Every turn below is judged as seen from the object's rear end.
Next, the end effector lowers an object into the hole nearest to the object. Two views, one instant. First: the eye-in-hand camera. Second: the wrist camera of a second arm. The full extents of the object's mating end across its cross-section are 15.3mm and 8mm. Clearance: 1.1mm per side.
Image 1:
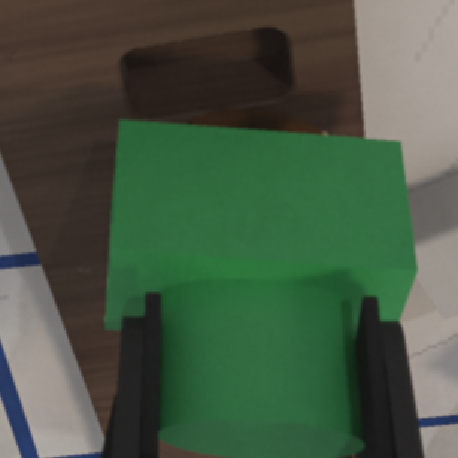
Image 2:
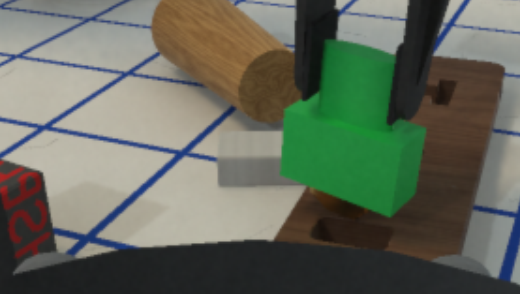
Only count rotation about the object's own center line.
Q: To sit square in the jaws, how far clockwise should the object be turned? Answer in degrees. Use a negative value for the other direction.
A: -4.8

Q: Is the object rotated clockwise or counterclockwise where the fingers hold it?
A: clockwise
